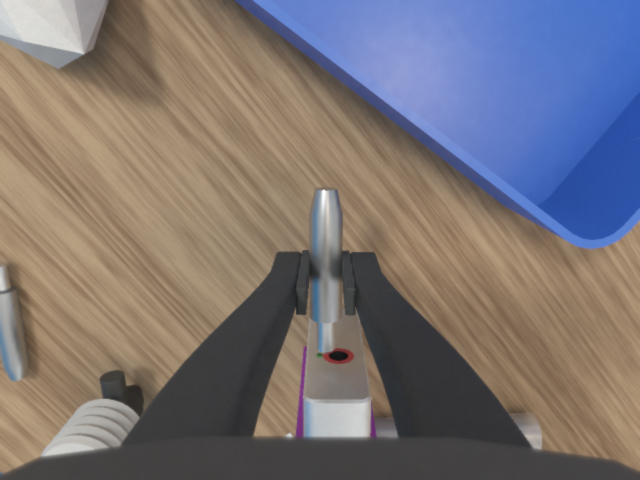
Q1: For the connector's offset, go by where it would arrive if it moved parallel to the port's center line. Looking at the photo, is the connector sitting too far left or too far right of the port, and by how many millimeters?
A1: Too far left, 4.0 mm
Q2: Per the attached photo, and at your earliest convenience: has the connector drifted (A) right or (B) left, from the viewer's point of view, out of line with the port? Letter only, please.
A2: B
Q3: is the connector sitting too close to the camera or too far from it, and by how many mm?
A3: too close to the camera, 3.7 mm
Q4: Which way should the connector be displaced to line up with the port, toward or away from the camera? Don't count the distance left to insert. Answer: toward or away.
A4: away
